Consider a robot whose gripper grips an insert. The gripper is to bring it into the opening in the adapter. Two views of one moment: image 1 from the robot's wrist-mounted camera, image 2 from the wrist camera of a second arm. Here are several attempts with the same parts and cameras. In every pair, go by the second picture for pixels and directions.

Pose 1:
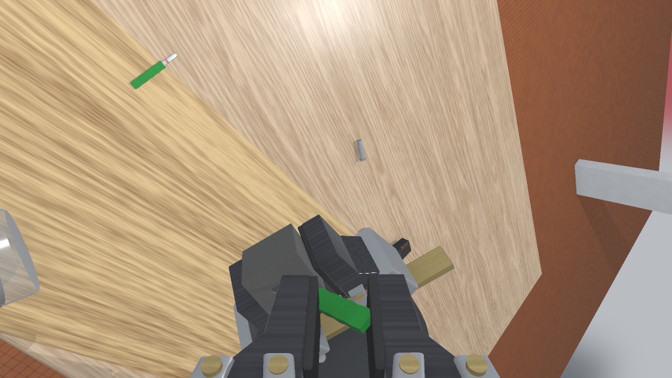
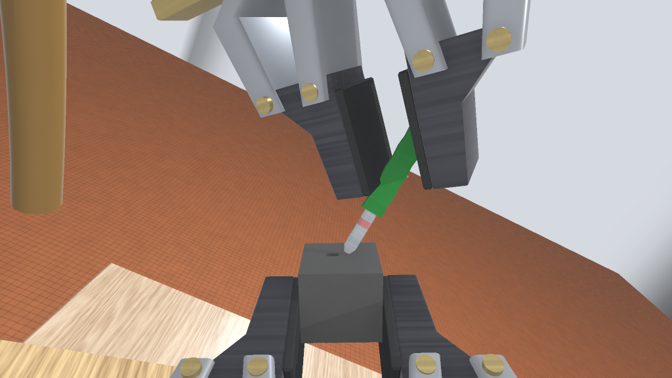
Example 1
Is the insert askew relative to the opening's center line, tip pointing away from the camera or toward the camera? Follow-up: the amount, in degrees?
toward, 5.0°
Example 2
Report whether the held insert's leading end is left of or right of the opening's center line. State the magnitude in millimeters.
right, 4.4 mm
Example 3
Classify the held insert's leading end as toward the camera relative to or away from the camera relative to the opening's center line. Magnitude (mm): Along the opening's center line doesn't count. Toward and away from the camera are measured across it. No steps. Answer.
away, 0.1 mm
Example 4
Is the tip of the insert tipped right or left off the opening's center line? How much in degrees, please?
left, 31.0°
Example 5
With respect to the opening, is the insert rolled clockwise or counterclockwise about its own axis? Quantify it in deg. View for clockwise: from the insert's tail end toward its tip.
clockwise, 0.6°
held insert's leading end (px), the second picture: (346, 252)
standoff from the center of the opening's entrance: 0.6 mm

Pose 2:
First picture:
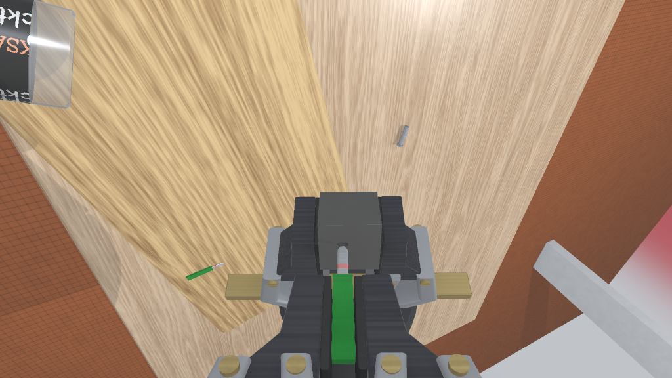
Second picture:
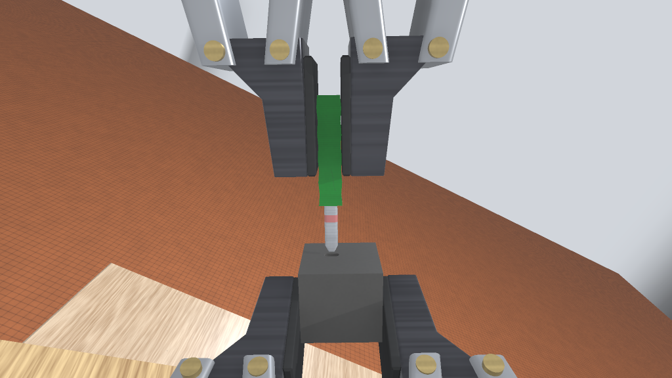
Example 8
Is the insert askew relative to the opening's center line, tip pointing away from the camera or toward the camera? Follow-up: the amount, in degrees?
0.0°
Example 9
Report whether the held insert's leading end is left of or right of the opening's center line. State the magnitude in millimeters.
0.0 mm
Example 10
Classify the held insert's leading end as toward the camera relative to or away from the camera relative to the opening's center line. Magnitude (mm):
0.0 mm
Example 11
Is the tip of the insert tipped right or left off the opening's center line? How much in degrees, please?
0.0°
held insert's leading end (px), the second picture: (331, 251)
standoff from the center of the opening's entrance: 1.2 mm

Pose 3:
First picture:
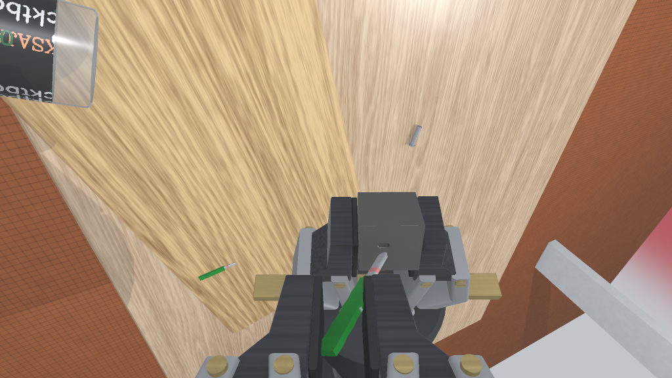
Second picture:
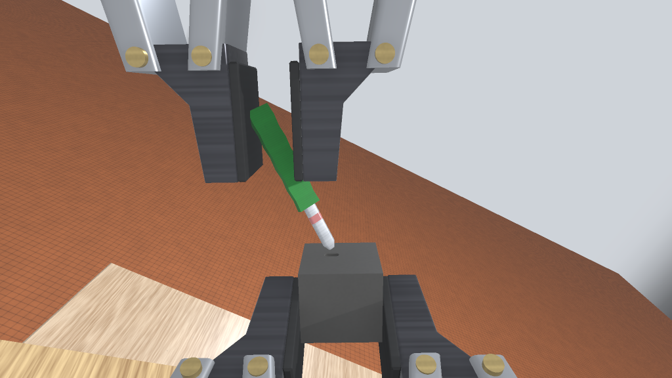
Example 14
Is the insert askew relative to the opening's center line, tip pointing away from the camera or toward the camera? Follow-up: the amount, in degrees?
toward, 2.6°
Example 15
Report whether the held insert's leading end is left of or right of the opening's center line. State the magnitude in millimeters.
0.0 mm
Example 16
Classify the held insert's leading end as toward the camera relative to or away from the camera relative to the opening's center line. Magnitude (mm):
toward, 1.2 mm
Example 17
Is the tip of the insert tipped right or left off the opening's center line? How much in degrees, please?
right, 25.9°
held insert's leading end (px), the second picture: (331, 248)
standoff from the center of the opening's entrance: 2.6 mm
